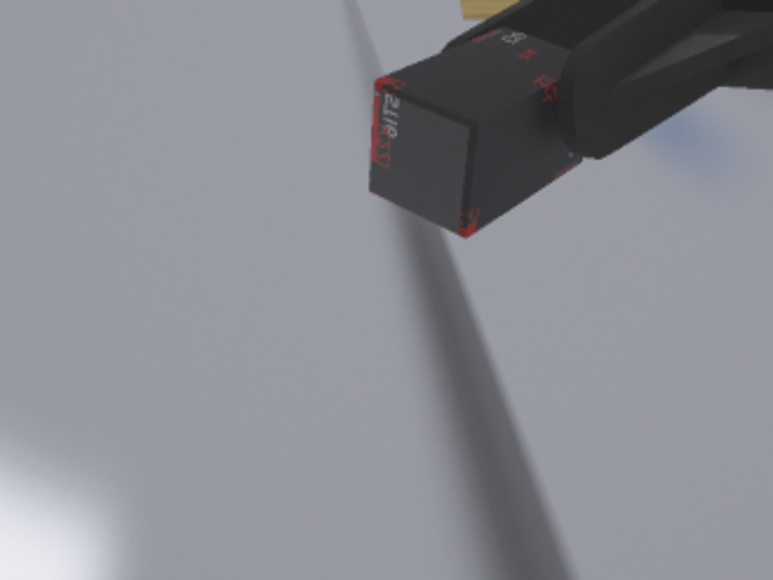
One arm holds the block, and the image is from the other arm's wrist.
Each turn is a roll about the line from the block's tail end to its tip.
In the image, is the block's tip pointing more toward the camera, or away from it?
toward

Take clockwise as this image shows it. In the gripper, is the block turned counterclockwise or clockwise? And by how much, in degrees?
15 deg clockwise

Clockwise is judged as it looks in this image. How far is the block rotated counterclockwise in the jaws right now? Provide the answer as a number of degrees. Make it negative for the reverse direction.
-15

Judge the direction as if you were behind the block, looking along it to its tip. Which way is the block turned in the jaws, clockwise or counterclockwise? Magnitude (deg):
15 deg counterclockwise

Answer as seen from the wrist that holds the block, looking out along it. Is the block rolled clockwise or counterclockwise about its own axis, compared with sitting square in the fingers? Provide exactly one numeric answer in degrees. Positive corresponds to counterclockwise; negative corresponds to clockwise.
15
